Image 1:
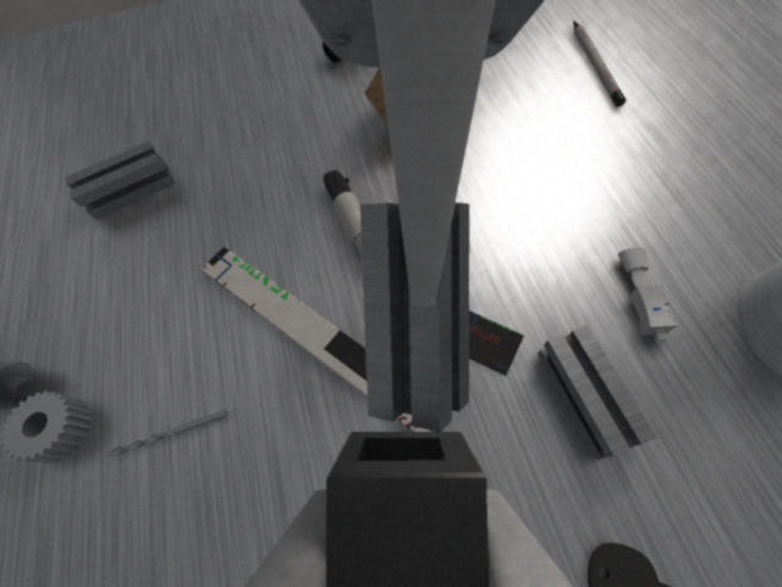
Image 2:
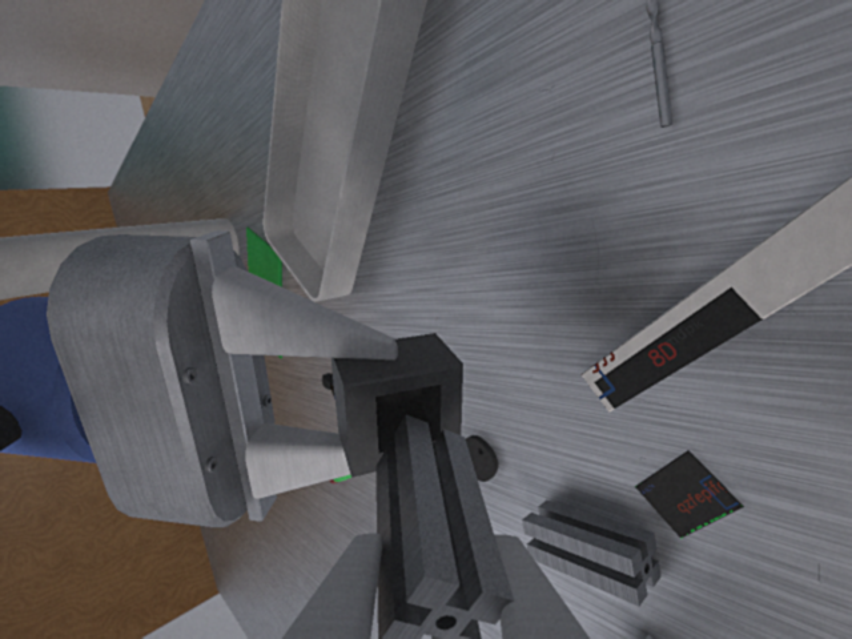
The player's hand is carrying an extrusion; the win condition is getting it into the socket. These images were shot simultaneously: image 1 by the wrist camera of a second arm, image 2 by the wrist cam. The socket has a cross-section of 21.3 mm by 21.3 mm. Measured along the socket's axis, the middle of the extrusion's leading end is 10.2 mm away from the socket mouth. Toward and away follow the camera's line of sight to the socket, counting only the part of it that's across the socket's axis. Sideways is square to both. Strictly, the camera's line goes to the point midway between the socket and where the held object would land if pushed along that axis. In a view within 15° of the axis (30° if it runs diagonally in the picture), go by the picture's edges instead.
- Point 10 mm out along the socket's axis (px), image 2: x=419, y=437
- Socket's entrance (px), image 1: x=401, y=448
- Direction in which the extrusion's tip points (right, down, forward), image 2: [-0.12, -0.39, 0.92]
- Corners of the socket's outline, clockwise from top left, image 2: x=375, y=396, x=441, y=384, x=440, y=439, x=378, y=453
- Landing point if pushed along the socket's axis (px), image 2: x=410, y=432
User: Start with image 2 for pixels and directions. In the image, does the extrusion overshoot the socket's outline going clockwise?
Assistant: Yes.
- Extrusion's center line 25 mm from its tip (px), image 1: x=418, y=316
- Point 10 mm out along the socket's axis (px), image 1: x=401, y=409
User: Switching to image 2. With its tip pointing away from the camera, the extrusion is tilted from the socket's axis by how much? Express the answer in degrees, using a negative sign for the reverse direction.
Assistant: 6
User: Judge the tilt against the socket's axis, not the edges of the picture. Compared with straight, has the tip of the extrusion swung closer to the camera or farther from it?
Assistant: farther
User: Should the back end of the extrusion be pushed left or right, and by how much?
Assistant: Right, 12°
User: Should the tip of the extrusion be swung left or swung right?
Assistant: It should be swung left.
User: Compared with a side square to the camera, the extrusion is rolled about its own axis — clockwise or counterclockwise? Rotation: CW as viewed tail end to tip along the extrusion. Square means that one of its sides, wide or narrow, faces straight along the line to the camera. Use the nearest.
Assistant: Clockwise
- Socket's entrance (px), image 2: x=409, y=419
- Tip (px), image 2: x=420, y=451
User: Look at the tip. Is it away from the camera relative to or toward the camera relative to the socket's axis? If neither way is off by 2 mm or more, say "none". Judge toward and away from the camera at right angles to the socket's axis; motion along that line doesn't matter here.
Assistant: Away
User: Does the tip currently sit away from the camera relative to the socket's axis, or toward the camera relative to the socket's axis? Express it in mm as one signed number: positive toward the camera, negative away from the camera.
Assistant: -4.7
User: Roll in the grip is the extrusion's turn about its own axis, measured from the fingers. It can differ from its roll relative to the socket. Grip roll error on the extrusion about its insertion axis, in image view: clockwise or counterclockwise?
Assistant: clockwise
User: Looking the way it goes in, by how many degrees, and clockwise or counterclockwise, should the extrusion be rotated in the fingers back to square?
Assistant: It should be rotated 28° counterclockwise back to square.
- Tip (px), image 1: x=420, y=408
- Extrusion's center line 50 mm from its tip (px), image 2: x=443, y=608
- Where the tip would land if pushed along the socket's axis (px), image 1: x=420, y=447
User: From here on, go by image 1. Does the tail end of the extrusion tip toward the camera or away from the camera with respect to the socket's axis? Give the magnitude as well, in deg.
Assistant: Toward, 13°
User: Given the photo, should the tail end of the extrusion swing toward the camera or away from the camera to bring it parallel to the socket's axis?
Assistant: Away
